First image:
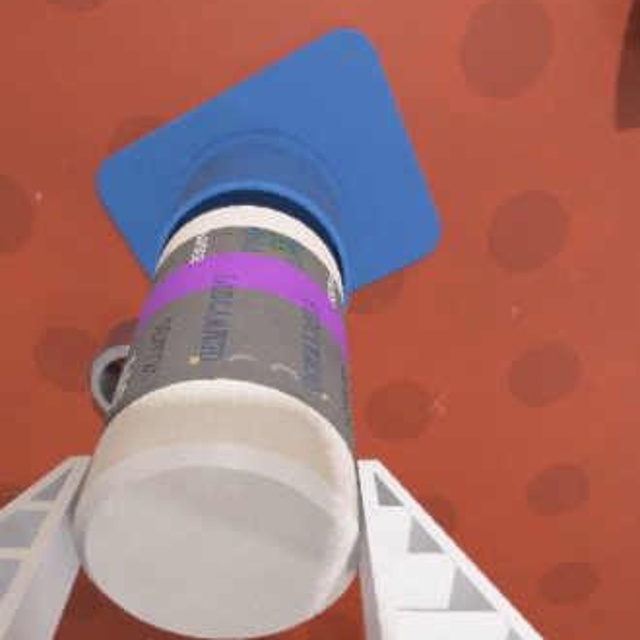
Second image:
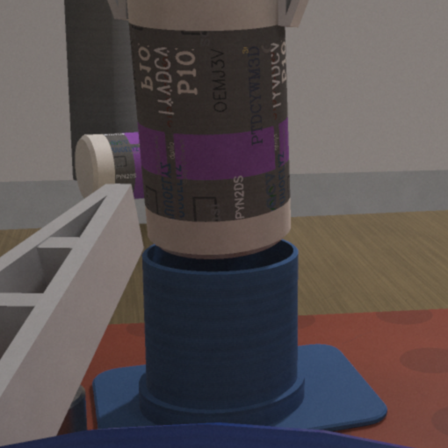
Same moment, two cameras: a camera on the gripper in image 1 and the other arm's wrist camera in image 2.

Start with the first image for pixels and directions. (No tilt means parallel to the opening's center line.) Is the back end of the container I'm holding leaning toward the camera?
No.
